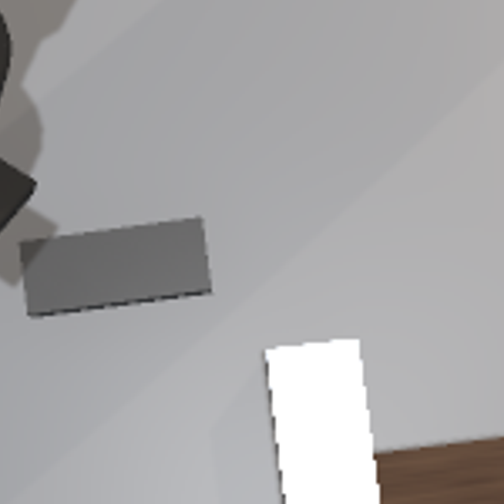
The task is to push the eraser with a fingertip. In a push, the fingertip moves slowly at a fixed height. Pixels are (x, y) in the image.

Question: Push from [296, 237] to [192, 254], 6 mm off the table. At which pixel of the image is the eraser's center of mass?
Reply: [116, 267]

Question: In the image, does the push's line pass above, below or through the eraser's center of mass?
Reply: Through it

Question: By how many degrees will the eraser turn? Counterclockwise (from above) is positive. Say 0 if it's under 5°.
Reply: 0
